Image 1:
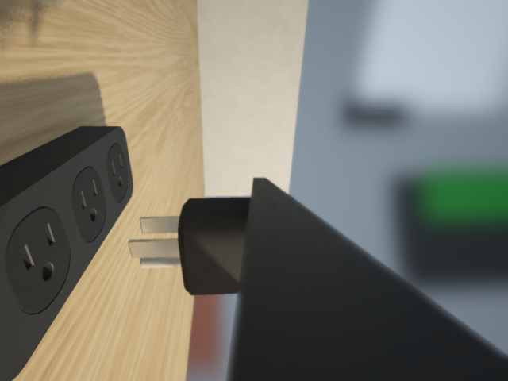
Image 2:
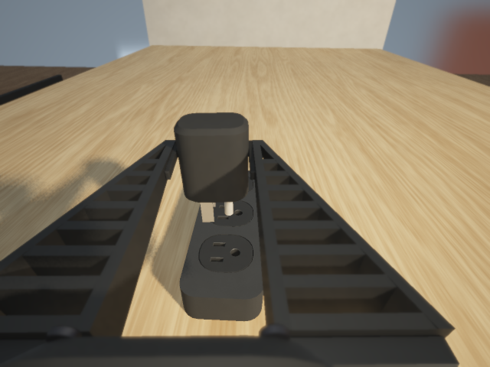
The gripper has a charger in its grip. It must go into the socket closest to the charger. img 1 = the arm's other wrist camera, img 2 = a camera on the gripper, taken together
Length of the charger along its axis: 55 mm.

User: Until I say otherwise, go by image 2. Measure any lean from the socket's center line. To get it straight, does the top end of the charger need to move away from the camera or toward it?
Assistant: Away
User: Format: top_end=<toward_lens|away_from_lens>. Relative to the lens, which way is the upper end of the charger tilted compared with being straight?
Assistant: top_end=toward_lens
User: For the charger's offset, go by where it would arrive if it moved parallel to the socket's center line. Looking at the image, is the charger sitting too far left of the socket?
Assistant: Yes
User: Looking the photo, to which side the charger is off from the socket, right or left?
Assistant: Left
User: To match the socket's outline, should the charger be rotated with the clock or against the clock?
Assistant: with
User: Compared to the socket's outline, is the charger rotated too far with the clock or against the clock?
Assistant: against
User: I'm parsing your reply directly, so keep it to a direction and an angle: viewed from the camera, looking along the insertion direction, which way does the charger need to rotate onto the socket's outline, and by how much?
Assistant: clockwise 3°
